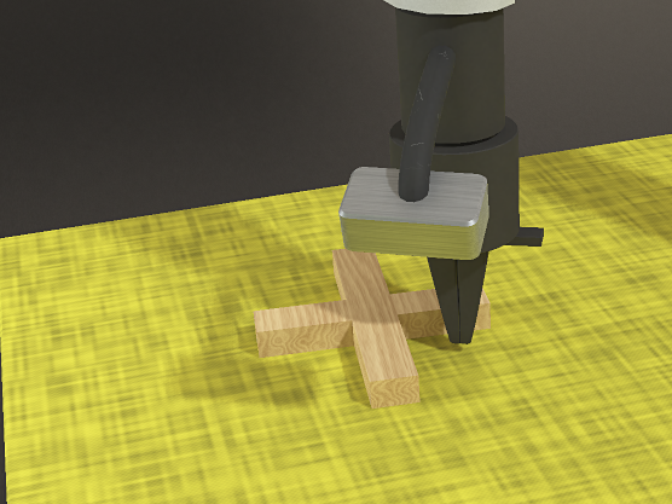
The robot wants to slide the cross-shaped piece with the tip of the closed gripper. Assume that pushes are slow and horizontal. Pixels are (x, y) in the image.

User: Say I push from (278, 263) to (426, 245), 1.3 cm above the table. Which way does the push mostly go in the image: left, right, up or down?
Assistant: right

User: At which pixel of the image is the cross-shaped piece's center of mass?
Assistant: (372, 319)

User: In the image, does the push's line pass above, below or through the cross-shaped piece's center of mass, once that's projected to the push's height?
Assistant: Above it

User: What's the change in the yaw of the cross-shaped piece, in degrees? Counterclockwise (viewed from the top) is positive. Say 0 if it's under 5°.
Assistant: -30
